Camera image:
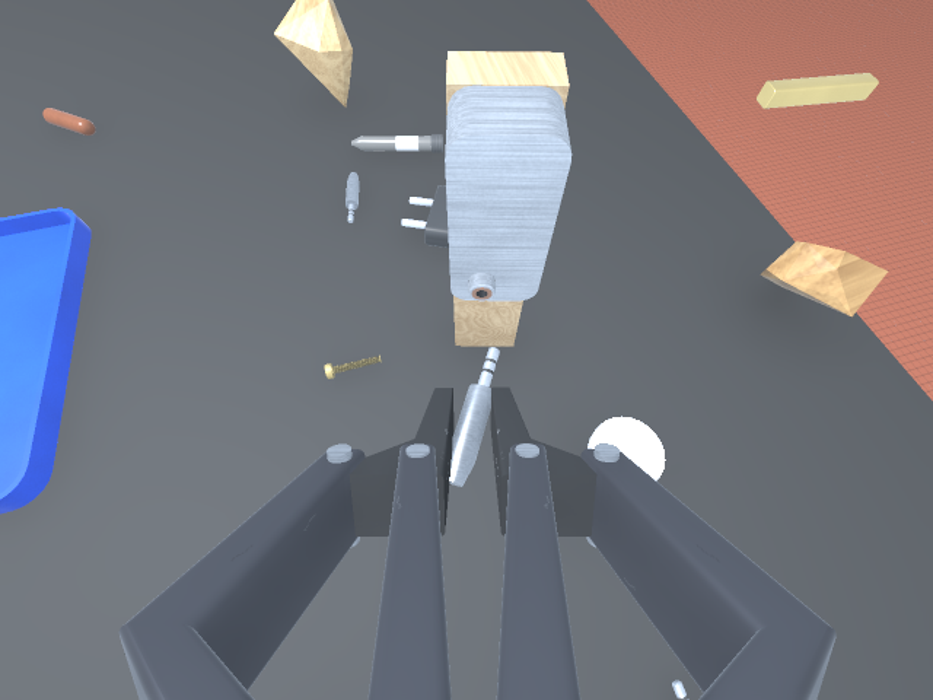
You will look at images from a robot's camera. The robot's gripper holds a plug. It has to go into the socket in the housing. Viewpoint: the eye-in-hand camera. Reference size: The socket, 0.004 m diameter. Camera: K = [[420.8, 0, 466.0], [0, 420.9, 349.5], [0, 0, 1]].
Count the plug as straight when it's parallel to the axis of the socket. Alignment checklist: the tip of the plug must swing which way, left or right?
left
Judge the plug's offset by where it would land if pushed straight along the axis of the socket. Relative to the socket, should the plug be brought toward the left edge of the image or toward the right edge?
It should be brought toward the left edge.
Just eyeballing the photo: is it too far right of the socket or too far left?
It's too far right.
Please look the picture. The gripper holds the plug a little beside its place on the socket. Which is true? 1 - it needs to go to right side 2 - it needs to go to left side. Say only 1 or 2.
2
